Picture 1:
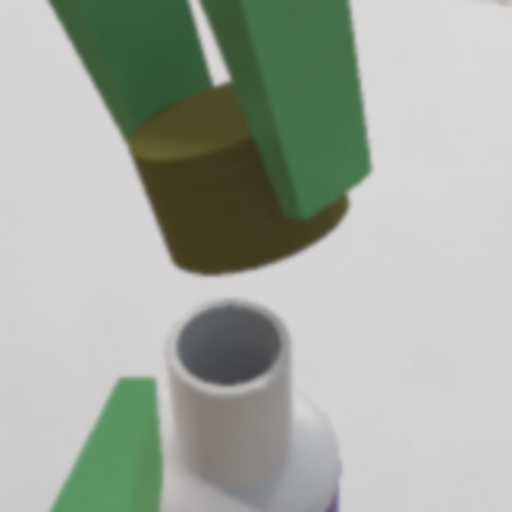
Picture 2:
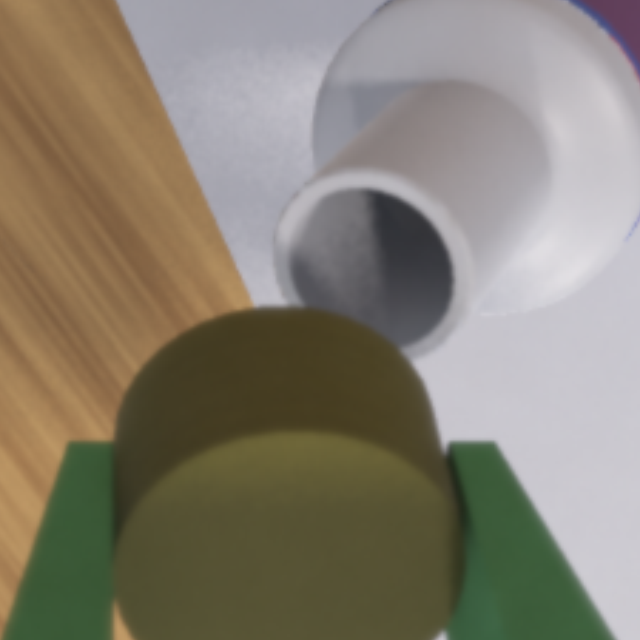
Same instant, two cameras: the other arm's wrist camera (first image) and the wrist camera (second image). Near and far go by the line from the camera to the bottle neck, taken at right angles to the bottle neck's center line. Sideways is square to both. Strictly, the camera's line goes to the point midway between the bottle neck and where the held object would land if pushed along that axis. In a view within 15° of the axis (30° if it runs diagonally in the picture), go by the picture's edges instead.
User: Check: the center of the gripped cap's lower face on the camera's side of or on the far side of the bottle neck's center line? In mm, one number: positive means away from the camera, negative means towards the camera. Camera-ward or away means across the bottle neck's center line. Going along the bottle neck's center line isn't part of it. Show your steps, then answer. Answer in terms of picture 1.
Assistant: Picture 1: leading end at [260, 229], bottle neck at [228, 344]
Picture 2: leading end at [273, 440], bottle neck at [369, 270]
Let g be the gap along the axis, d the offset away from picture 1's camera, and s the offset to the right in picture 1
s ≈ 4.4 mm
In picture 1 it looks 13.2 mm out along the axis: 0.64 g + 0.77 d - 0.01 s = 13.2
In picture 2 it looks 2.9 mm across the axis (right is positive): 0.98 d - 0.18 s = 2.9
Solving: g = 16.2 mm, d = 3.8 mm
So: 3.8
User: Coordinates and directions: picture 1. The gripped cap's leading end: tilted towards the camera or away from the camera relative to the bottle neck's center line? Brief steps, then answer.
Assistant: If it were straight, the gripped cap would be seen about 44° from end-on
It's seen about 67° from end-on
Its rear end leans 67 - 44 = 23° away from the camera, so its leading end points towards the camera
So: Towards
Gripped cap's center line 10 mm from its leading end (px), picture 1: [233, 151]
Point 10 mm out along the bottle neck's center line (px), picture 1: [225, 290]
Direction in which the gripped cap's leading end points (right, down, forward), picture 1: [0.28, 0.83, 0.49]
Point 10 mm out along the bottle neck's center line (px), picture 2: [317, 328]
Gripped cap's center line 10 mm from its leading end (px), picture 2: [283, 531]
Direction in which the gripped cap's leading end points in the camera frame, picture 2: [0.00, -0.58, 0.81]
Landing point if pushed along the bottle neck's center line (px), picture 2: [359, 339]
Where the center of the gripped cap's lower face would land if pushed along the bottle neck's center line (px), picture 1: [263, 319]
